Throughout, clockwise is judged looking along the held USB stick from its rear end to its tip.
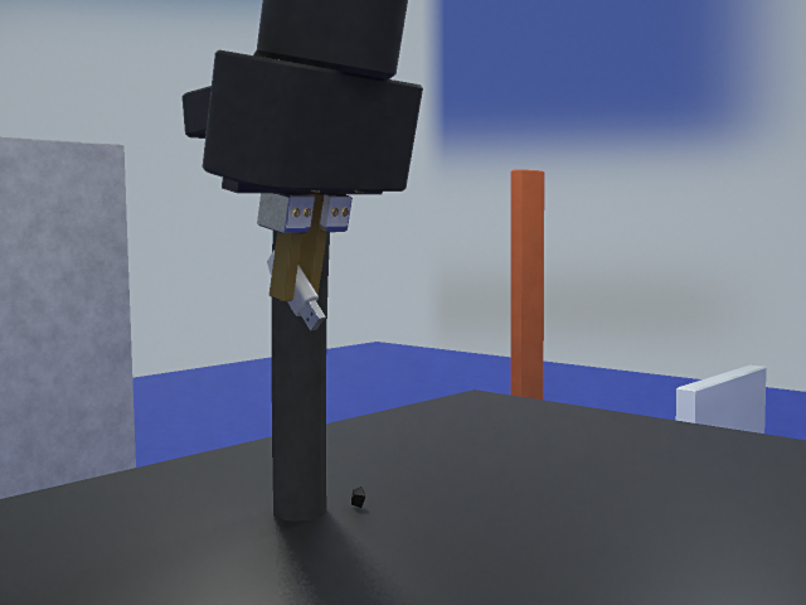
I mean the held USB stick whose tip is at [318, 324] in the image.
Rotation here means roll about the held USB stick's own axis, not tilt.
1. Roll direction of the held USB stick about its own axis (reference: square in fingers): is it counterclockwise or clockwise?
Clockwise

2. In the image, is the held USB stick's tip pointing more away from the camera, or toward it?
Toward
